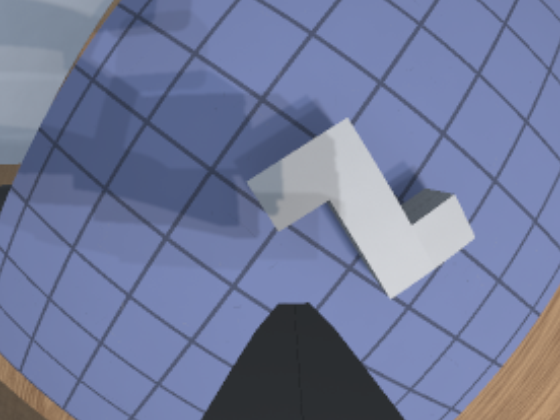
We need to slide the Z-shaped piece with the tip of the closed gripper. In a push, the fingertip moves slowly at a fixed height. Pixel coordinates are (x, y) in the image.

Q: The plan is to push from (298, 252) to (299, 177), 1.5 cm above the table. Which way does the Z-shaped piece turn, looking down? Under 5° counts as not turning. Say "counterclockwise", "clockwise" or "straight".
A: clockwise
